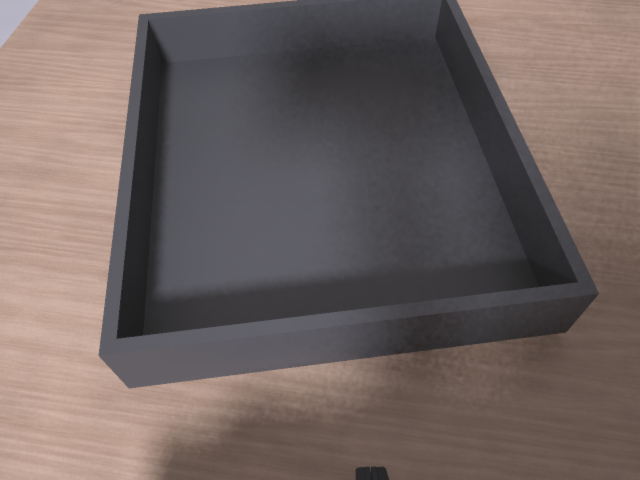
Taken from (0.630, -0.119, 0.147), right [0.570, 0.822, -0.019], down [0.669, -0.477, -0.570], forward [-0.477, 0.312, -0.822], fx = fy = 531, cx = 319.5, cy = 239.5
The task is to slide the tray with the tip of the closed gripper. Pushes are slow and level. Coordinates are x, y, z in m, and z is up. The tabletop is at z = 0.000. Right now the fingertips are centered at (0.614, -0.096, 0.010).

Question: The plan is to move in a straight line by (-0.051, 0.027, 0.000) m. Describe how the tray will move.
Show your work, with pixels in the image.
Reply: The push goes from (370, 472) to (337, 267).
In the image, it goes mostly up.
The center of mass is at (320, 159). Projected to the push's height, it's at (320, 153).
The push's line passes through the center of mass.
Pushing up, through the center of mass, slides it with almost no turn.
Answer: It slides along with almost no turn.

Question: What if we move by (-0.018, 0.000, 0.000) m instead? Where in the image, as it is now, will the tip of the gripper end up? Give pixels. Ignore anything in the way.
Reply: (326, 410)
